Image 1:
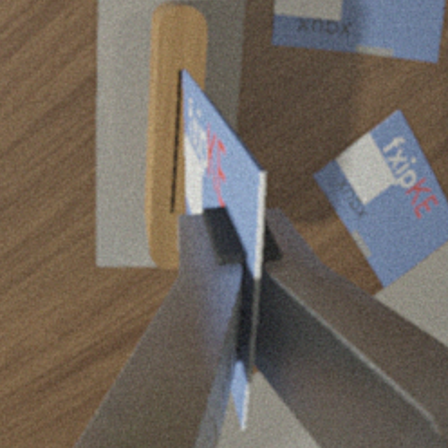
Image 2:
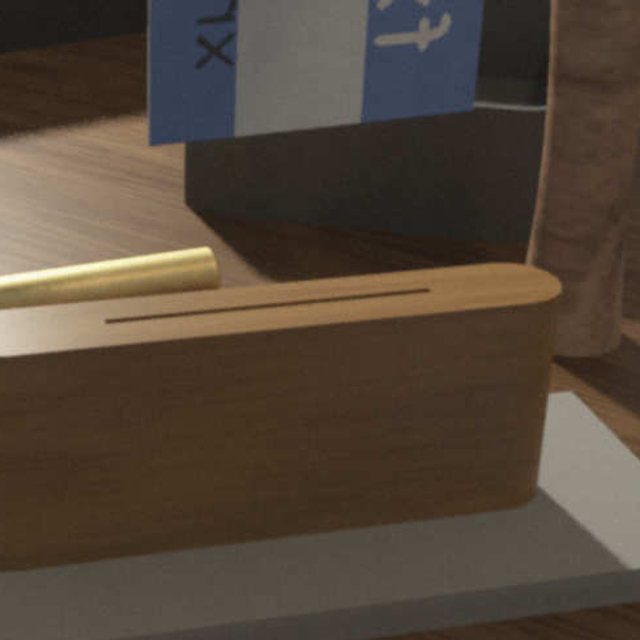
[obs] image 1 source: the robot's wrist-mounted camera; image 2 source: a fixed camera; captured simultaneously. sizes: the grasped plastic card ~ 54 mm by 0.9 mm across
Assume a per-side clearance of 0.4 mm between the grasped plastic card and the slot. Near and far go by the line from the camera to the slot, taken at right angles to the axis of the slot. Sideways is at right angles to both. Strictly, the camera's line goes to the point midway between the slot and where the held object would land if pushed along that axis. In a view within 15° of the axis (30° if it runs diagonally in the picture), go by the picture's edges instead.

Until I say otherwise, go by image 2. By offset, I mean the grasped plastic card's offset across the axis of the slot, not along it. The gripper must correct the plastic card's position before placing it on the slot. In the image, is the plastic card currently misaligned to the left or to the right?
To the right

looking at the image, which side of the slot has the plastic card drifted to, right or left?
right

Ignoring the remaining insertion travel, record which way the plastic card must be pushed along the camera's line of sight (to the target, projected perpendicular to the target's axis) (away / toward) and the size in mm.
Toward, 2.1 mm

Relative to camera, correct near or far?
Near

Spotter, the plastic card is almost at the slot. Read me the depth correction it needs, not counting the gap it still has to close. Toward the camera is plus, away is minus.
+2.1 mm

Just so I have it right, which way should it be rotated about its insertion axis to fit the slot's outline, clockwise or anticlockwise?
Clockwise

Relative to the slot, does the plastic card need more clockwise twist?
Yes.

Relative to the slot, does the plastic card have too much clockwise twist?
No.
